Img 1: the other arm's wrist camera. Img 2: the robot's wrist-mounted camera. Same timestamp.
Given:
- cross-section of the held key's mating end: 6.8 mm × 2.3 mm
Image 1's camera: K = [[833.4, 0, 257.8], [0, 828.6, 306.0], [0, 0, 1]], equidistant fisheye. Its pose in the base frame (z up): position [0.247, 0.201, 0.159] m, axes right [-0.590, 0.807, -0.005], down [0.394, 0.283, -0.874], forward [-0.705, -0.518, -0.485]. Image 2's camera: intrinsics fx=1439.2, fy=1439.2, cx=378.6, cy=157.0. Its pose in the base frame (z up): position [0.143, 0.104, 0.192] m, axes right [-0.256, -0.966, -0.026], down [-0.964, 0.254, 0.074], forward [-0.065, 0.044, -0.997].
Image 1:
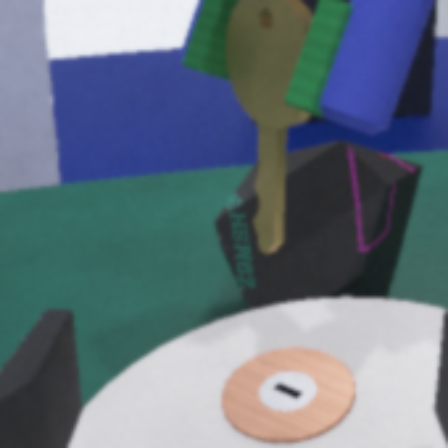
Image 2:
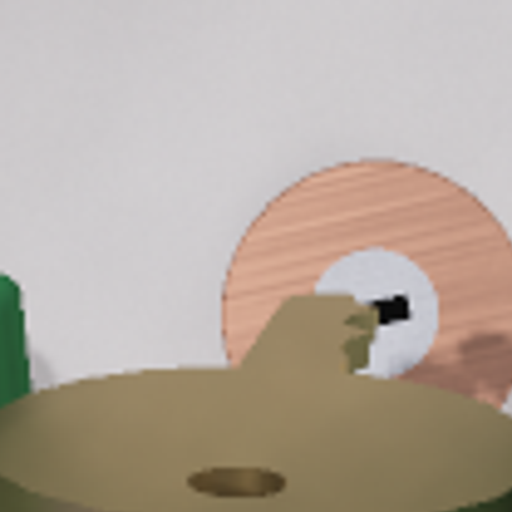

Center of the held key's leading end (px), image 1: (267, 250)
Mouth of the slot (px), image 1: (287, 390)
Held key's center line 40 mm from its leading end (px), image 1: (272, 51)
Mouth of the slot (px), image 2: (374, 314)
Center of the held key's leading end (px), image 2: (336, 308)
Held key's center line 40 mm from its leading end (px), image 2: (257, 475)
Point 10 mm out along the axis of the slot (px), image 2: (366, 312)
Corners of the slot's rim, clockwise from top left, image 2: (336, 309), (406, 293), (412, 318), (342, 334)
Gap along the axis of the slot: 38.6 mm
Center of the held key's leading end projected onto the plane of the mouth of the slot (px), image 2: (375, 314)
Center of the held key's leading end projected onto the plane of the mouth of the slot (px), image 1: (287, 390)
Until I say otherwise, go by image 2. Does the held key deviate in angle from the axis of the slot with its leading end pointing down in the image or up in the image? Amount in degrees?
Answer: Up, 12°
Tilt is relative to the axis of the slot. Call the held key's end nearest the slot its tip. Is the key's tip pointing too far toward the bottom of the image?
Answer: No
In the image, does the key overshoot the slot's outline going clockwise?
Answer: Yes.
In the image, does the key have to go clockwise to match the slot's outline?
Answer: No.
